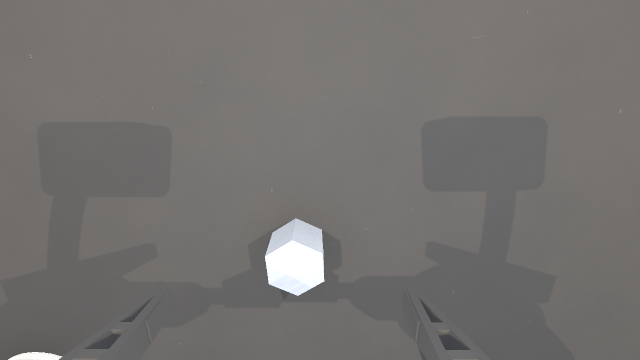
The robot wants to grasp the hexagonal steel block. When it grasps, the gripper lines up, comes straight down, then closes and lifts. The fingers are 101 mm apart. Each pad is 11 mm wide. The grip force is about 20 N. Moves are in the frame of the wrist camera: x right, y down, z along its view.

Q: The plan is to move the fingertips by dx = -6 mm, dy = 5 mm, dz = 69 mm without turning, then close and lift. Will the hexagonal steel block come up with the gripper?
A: Yes

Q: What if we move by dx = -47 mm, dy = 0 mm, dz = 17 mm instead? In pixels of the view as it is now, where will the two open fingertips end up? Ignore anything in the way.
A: [98, 282] and [299, 283]
